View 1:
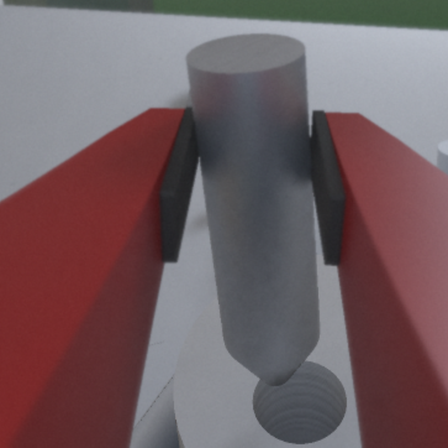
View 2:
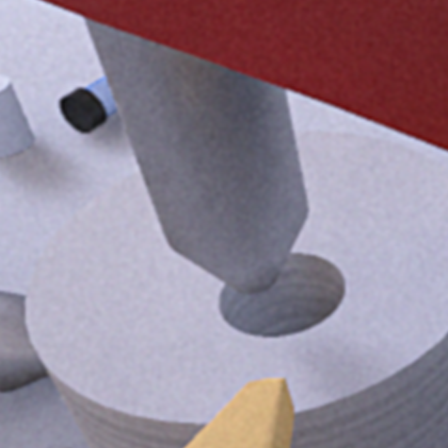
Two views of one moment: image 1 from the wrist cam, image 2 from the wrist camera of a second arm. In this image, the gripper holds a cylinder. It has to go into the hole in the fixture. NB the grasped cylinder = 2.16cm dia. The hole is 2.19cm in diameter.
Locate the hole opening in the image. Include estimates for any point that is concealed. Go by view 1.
[299, 399]

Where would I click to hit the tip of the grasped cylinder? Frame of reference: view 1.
[275, 373]

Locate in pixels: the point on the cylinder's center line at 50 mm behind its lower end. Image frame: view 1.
[258, 185]

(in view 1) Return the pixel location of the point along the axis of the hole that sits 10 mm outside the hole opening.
[298, 366]

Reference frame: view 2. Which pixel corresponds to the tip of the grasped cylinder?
[254, 279]

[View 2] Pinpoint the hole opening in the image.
[282, 292]

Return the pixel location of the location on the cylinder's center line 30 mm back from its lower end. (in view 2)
[209, 117]

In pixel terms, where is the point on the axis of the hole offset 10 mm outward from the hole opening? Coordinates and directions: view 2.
[272, 247]

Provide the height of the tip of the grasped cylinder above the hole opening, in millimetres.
7.1 mm

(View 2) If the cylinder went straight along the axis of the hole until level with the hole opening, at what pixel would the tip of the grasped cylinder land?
[263, 311]

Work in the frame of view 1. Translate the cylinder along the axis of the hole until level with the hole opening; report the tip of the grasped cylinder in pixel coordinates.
[277, 395]

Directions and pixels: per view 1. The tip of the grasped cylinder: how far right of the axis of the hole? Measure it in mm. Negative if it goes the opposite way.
-5.2

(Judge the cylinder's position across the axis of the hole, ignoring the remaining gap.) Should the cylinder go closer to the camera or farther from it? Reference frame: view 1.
Closer

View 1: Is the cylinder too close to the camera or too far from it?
Too far

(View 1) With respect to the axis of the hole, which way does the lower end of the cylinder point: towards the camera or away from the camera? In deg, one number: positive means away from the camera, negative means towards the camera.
0

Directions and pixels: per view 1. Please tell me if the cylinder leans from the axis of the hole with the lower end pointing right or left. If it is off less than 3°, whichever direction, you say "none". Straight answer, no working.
none

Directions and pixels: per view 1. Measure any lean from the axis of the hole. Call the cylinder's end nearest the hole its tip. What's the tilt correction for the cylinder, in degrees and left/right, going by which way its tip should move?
2° left

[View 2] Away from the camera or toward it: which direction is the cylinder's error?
Toward the camera.
